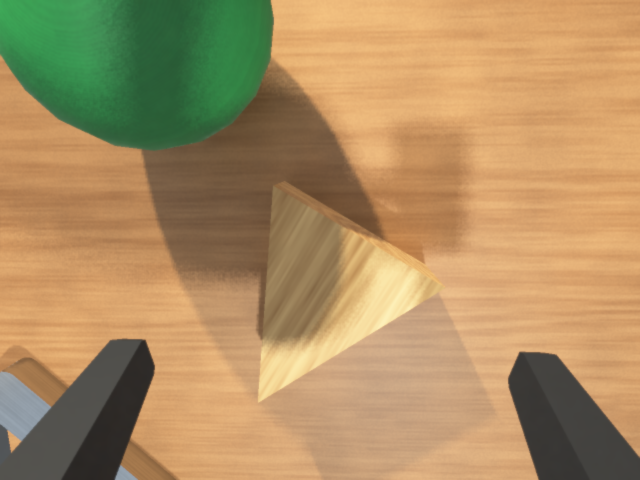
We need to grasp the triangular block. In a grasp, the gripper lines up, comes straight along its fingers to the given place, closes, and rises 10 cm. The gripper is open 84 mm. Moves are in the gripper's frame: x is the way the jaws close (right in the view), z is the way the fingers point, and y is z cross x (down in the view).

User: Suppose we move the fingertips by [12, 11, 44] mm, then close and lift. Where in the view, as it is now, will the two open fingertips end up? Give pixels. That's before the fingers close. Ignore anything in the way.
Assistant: [240, 270] and [494, 277]

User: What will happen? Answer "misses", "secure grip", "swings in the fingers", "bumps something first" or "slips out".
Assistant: secure grip

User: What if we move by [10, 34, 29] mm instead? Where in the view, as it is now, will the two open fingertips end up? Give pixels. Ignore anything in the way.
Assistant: [233, 349] and [485, 357]

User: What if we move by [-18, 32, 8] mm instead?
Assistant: [126, 399] and [411, 409]

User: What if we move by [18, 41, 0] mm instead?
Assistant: [246, 447] and [538, 459]

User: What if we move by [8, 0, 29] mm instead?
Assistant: [215, 272] and [507, 281]

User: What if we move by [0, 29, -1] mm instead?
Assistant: [174, 424] and [484, 437]
